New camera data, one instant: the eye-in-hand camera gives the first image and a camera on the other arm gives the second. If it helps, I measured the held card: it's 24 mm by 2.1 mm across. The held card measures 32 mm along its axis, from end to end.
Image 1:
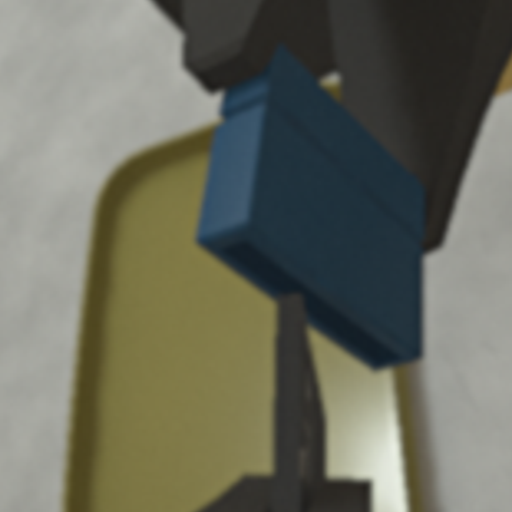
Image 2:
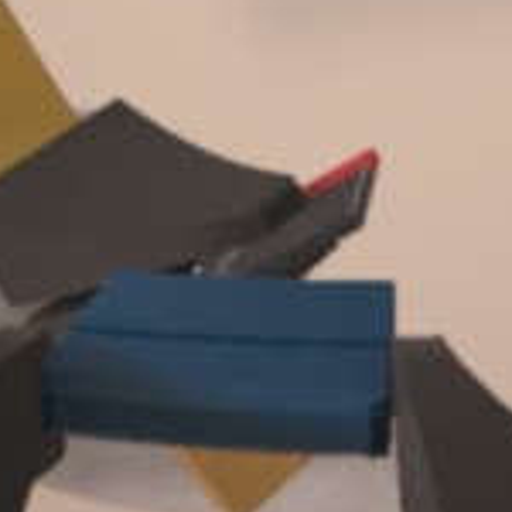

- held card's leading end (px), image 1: [303, 360]
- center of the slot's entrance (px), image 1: [318, 309]
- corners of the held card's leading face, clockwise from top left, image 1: [276, 293], [301, 293], [326, 413], [305, 414]
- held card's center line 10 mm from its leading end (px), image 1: [303, 460]
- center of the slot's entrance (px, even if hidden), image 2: [252, 305]
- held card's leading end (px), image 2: [259, 274]
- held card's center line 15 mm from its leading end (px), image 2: [281, 232]
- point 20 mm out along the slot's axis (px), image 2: [277, 237]
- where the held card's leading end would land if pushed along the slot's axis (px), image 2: [252, 293]
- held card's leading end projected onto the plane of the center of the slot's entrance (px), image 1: [307, 312]
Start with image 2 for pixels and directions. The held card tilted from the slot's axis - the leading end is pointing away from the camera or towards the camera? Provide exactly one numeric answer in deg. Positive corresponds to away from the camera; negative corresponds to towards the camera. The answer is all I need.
-2.0
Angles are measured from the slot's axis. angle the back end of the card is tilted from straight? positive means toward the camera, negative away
-2.0°
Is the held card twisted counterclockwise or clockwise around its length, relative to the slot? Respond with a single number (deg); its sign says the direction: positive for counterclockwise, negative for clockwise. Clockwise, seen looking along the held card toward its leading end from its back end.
-31.6
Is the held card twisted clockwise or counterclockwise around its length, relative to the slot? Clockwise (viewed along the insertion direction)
clockwise
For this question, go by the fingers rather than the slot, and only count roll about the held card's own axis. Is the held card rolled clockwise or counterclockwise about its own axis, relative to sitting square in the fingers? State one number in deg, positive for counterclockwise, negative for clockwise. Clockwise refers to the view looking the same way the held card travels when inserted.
0.0
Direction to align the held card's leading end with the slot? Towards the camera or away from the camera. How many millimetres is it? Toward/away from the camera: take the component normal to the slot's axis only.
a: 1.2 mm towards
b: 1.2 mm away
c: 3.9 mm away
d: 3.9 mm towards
b
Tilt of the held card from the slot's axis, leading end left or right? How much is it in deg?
left, 2.6 deg
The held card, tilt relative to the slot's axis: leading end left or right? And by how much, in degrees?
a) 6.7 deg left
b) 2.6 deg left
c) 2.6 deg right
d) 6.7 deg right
b
